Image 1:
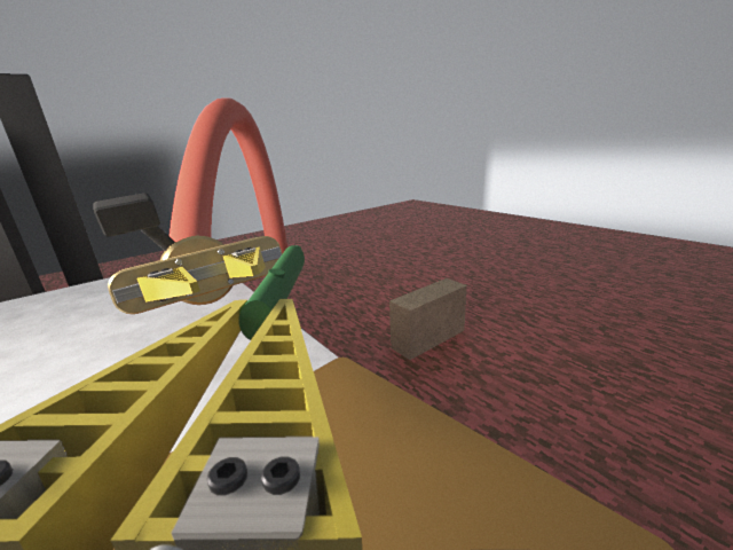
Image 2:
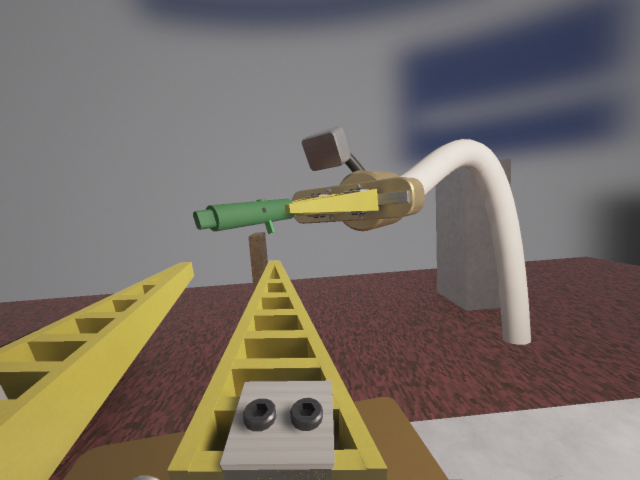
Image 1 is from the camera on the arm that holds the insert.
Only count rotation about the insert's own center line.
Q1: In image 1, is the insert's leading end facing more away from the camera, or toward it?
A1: Away
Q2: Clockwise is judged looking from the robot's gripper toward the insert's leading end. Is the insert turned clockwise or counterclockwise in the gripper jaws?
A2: Clockwise
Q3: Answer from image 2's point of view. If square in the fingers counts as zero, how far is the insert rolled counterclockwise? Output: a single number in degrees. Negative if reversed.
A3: +13
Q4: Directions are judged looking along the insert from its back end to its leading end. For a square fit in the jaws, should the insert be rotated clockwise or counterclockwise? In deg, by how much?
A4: Counterclockwise, 13°
